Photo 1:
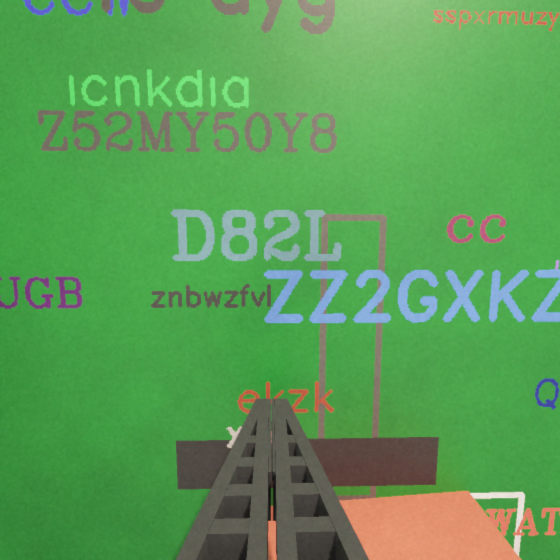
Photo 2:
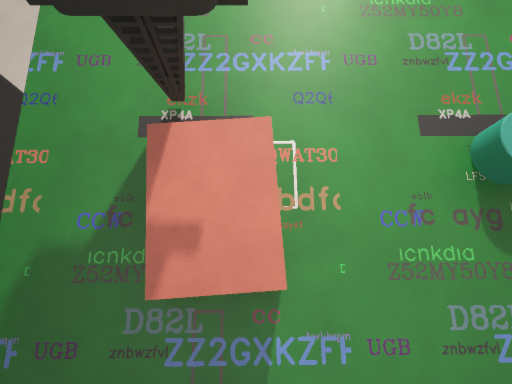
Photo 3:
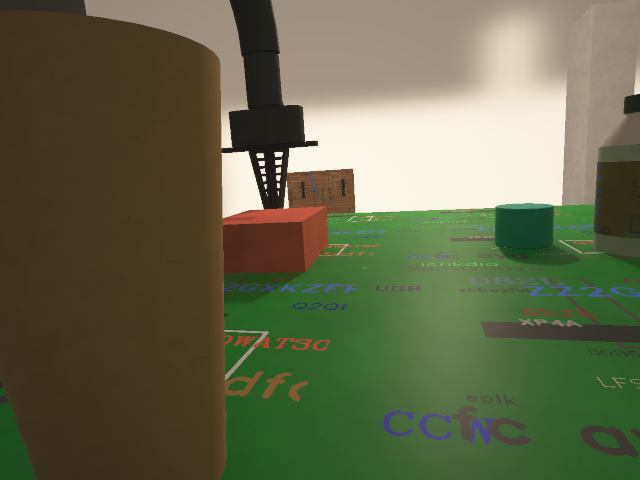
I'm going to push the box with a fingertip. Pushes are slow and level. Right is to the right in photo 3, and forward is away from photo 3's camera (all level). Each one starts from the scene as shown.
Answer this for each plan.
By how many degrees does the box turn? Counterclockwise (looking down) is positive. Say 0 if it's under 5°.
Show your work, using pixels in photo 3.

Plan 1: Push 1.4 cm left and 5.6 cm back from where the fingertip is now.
Center of mass: (272, 236)
Path: (275, 231) to (258, 239)
Looking along the push, its line passes 3.5 cm right of the center of mass.
Pushing on the right turns it counterclockwise.
Answer: 7

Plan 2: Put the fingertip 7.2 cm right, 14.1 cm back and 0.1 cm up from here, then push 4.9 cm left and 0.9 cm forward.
Center of mass: (272, 236)
Path: (337, 248) to (285, 250)
Looking along the push, its line passes 2.1 cm left of the center of mass.
Pushing on the left turns it clockwise.
Answer: -16

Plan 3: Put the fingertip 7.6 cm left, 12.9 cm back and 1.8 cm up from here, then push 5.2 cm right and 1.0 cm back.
Center of mass: (272, 236)
Path: (179, 238) to (232, 236)
Looking along the push, its line passes 3.6 cm right of the center of mass.
Pushing on the right turns it counterclockwise.
Answer: 14
